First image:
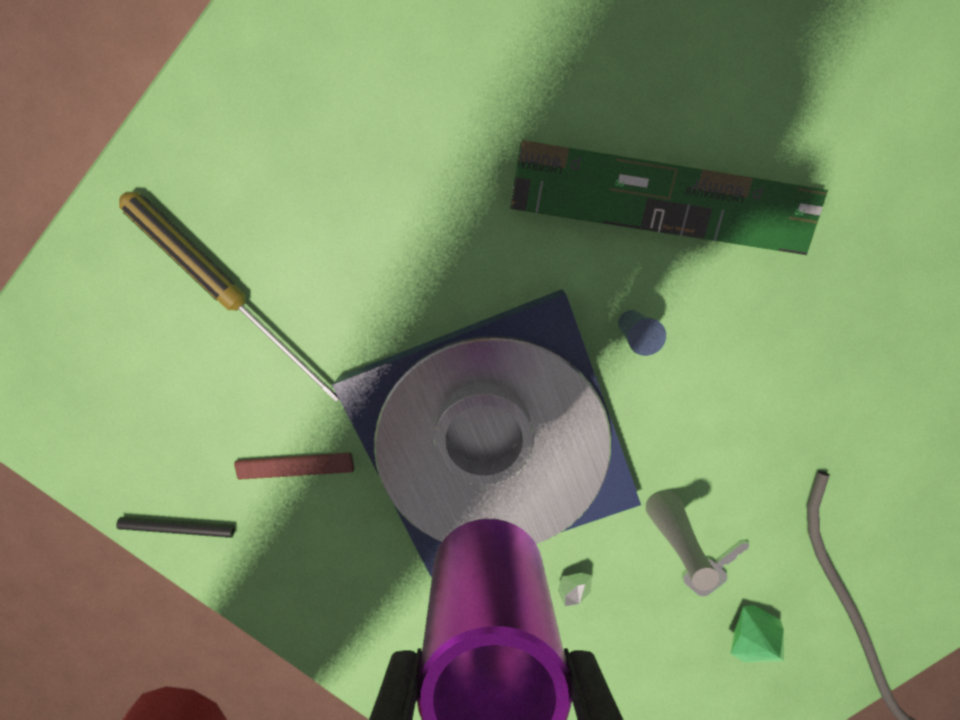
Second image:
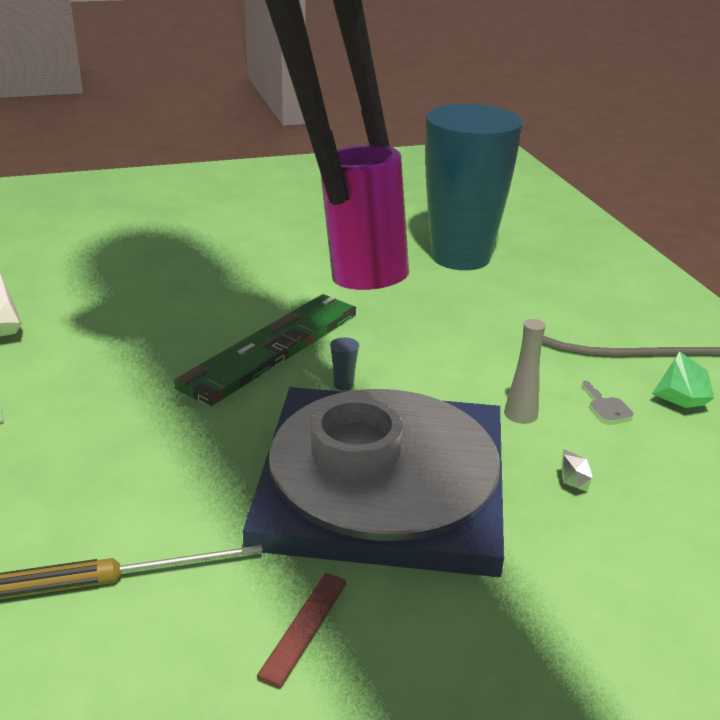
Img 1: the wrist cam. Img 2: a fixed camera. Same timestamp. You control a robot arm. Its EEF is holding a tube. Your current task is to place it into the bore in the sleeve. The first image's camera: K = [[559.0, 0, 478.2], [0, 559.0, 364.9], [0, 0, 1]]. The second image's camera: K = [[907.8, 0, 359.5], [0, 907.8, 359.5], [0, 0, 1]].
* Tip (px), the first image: [488, 569]
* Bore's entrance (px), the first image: [484, 441]
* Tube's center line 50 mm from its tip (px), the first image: [493, 678]
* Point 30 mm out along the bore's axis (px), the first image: [484, 471]
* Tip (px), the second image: [370, 274]
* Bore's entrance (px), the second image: [356, 422]
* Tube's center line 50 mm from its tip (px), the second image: [361, 171]
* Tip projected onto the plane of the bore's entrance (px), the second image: [364, 424]
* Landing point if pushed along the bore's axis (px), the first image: [485, 449]
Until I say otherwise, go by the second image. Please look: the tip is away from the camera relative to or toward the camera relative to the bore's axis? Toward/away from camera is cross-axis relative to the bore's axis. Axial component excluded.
Toward
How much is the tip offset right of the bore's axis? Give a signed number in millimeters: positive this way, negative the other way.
4
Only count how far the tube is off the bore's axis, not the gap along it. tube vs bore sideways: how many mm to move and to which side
4 mm, left
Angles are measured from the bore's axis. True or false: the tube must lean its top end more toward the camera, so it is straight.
True
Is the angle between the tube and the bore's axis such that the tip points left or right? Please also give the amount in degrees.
Right, 7°
